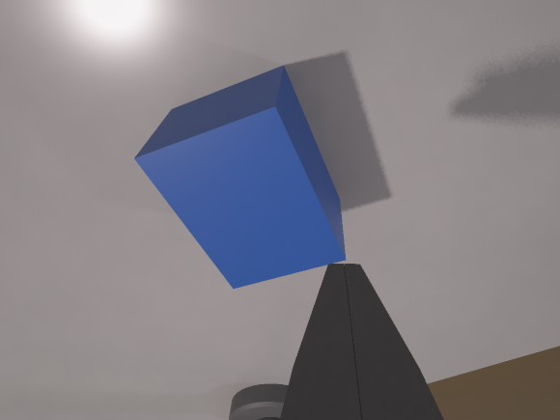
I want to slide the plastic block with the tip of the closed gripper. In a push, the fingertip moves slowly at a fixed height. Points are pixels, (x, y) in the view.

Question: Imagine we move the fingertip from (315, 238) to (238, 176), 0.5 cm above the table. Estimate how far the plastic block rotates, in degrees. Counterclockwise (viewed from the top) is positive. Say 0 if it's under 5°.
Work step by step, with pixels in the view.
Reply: In the view, it goes mostly left.
The center of mass is at (257, 183). Projected to the push's height, it's at (261, 162).
The push's line passes below the center of mass.
Pushing left, below the center of mass, turns it clockwise.
Answer: -25
